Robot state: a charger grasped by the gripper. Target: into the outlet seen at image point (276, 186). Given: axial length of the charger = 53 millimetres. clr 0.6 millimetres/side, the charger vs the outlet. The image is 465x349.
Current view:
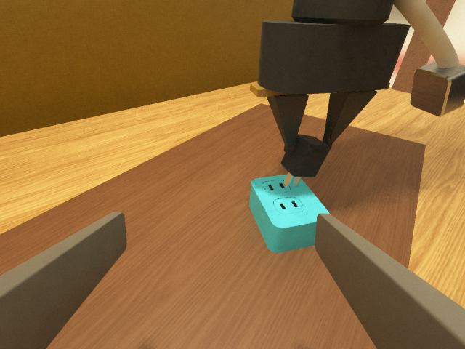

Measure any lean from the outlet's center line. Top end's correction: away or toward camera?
toward

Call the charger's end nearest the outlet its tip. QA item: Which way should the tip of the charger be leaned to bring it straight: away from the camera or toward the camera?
The tip should be leaned 11° away from the camera.

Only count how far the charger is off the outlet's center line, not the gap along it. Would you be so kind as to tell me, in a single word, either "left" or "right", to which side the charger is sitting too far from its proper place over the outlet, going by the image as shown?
right

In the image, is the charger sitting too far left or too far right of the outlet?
Right

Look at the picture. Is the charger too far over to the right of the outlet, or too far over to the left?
right

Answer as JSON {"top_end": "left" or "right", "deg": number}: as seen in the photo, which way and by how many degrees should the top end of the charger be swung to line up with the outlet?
{"top_end": "left", "deg": 13}

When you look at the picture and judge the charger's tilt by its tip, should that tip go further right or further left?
The tip should go further right.

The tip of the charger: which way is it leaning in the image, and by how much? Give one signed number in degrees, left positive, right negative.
13°
